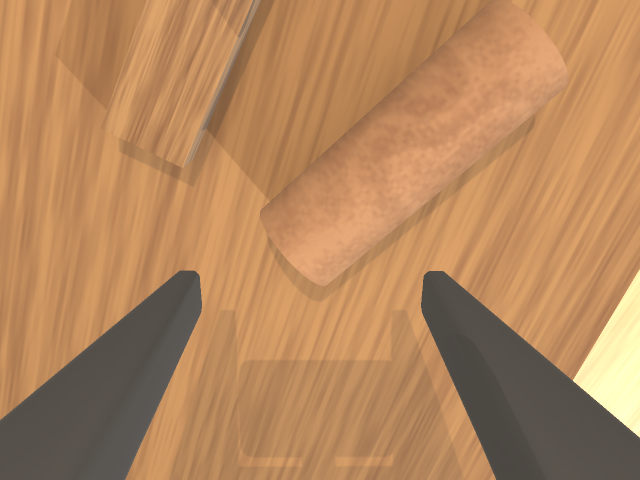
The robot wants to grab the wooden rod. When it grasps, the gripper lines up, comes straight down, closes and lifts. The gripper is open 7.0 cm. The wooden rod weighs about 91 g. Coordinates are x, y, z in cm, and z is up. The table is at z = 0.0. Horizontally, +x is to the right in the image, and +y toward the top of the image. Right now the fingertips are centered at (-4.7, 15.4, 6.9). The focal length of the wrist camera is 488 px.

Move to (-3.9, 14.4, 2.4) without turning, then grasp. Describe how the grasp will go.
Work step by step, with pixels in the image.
Open fingertips: (247, 264) and (416, 264)
Their height above the table: 2.4 cm
Way in: clear.
The fingers overlap it by 1.7 cm from their tips.
They only catch its edge, so the first finger pushes it aside.
Answer: A finger catches its edge, and pushes it aside.
